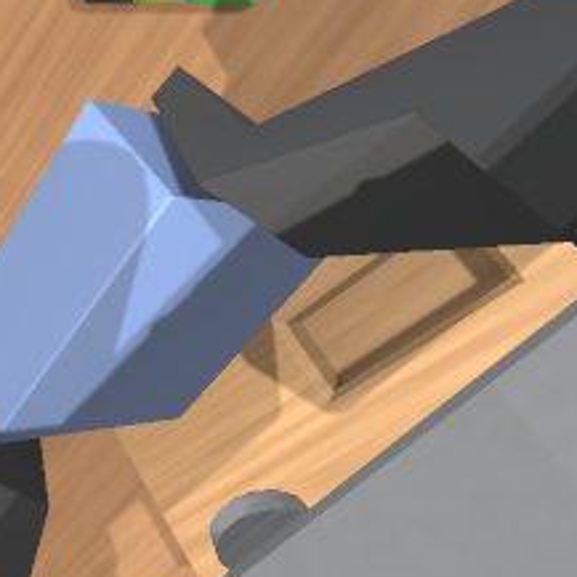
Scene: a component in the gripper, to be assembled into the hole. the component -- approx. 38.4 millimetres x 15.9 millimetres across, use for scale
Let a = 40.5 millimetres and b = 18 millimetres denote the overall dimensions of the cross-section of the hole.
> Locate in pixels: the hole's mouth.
x=385, y=302
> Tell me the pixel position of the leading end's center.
x=227, y=286
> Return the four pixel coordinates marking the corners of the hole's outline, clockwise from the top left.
x=281, y=323, x=445, y=204, x=508, y=278, x=329, y=392
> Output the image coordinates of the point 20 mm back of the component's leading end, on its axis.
x=128, y=284
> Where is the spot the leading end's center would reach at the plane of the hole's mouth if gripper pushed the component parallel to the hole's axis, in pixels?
x=390, y=289
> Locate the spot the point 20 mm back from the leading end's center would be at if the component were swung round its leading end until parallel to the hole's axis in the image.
x=152, y=284
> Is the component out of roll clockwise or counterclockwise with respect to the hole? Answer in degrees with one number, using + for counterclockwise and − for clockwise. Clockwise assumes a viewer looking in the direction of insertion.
9
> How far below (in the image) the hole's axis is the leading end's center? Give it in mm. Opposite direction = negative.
-2.6
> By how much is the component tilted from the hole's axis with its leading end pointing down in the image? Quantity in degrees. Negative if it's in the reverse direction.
0
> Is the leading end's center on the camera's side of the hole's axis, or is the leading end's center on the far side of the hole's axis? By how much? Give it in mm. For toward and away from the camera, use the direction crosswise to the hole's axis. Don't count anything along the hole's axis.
1.0 mm to the camera's side
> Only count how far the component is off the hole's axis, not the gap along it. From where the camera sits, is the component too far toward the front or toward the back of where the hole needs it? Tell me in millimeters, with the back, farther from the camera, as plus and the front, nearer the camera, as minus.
-1.0 mm
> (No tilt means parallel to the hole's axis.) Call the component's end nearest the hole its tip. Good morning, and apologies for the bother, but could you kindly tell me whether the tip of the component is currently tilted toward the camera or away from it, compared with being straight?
Toward
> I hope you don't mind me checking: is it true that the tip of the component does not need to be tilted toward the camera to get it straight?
Yes
